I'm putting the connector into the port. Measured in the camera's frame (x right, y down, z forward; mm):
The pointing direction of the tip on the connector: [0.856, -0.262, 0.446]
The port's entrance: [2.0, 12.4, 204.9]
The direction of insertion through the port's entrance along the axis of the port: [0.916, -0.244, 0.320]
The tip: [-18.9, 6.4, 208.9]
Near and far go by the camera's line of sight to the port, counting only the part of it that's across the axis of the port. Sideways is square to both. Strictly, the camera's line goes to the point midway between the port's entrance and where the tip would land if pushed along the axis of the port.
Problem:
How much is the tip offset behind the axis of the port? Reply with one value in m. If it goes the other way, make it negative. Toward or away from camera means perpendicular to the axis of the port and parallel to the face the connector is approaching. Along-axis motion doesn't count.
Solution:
0.0094

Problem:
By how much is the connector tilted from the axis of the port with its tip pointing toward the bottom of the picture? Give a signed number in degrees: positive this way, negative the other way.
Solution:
-2

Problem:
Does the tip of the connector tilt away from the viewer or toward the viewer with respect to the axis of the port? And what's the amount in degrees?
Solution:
away, 8°

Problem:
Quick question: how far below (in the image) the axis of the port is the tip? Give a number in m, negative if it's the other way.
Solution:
-0.0115
